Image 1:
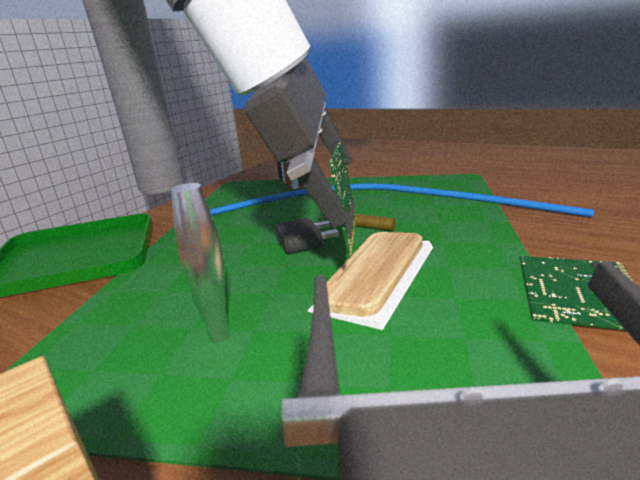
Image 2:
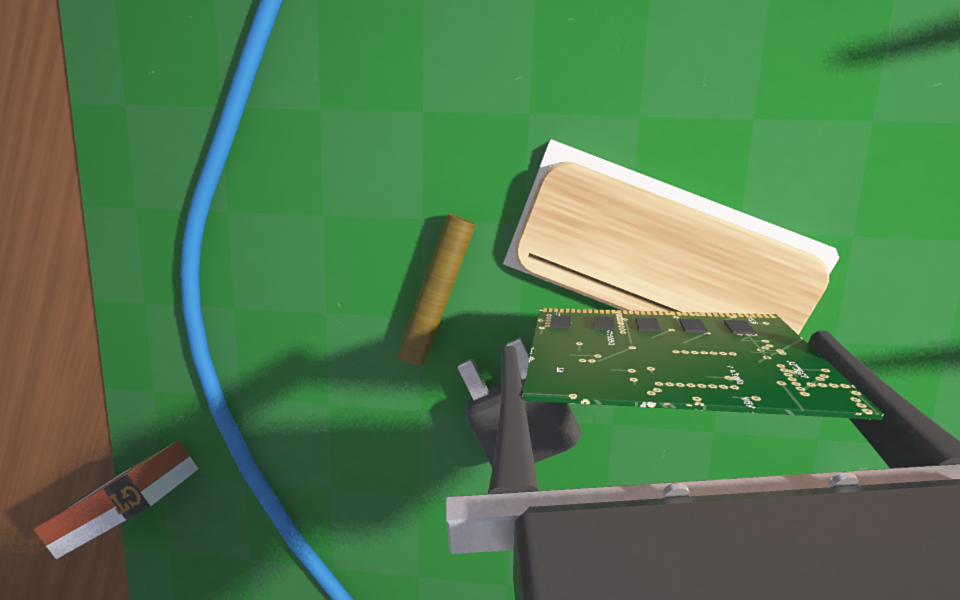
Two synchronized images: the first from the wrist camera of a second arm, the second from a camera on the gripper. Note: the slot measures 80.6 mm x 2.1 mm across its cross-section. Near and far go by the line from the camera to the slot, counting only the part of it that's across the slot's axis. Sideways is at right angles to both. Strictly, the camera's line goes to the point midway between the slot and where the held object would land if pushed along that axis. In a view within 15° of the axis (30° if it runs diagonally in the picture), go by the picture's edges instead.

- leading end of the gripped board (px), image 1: x=352, y=236
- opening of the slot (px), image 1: x=359, y=255
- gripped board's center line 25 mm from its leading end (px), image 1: x=346, y=204
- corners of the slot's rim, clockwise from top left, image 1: x=376, y=234, x=378, y=234, x=338, y=279, x=336, y=279
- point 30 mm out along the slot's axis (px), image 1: x=353, y=218
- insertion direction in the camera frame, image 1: [0.17, 0.91, 0.37]
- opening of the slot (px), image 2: x=624, y=292
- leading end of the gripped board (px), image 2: x=653, y=313
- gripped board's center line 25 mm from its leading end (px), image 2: x=665, y=340
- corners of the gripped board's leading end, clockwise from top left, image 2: x=544, y=308, x=770, y=313, x=769, y=318, x=544, y=312
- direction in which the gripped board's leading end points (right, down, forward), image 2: [0.15, -0.32, 0.94]
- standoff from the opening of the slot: 19.5 mm
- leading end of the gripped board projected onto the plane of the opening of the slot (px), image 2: x=645, y=297
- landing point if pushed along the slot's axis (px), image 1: x=356, y=259
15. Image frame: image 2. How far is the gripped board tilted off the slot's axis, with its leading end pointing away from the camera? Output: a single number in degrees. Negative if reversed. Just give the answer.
-1
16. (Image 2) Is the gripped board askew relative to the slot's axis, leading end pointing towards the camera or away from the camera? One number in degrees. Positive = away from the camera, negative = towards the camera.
-1
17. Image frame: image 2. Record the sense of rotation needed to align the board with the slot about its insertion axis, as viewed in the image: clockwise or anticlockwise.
clockwise
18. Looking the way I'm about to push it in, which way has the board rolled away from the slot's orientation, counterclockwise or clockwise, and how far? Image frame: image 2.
Counterclockwise, 21°.
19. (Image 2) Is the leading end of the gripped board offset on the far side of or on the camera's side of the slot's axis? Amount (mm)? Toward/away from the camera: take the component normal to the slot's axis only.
far side, 5.4 mm
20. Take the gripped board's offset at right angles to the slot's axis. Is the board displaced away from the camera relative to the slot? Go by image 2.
Yes
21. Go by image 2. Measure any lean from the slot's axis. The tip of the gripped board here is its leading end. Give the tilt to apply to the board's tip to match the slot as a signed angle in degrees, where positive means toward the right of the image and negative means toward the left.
-2°
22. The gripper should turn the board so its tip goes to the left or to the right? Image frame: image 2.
So the tip goes to the left.
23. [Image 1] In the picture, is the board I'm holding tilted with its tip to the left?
No
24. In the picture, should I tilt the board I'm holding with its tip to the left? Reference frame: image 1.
Yes
